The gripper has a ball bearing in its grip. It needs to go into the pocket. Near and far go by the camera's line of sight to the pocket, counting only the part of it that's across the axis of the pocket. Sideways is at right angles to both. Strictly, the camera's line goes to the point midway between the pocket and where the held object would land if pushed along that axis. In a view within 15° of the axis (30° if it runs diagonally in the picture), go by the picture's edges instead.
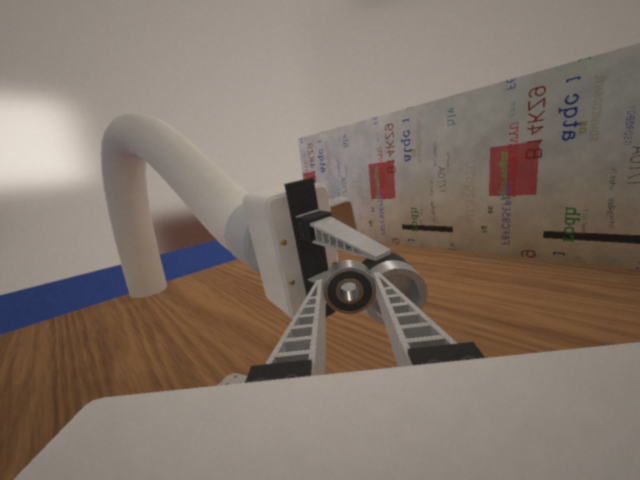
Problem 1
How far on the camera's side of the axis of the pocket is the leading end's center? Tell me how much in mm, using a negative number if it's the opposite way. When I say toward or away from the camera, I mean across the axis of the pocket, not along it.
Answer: 22.2

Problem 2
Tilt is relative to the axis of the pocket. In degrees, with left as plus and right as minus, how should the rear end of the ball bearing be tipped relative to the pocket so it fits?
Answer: -6°

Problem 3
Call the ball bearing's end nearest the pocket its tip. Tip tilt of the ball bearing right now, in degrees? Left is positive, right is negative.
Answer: -6°

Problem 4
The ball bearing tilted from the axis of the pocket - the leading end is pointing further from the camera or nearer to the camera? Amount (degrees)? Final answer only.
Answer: 4° further

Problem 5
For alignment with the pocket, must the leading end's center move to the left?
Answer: no

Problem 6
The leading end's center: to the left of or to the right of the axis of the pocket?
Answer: left

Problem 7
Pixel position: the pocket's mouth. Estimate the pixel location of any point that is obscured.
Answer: [396, 298]

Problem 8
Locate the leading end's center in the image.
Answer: [348, 282]

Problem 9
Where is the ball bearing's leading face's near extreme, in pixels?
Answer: [336, 262]

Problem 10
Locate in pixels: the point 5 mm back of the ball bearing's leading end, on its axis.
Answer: [349, 287]

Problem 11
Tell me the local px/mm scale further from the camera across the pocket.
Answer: 1.6

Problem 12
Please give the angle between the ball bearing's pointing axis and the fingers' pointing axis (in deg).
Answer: 0

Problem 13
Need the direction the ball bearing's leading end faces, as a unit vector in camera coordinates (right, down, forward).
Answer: [0.03, -0.30, 0.95]

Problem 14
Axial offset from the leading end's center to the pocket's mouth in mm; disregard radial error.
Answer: 1.6 mm

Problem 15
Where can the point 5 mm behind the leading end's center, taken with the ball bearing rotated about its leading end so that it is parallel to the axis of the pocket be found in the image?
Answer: [350, 287]
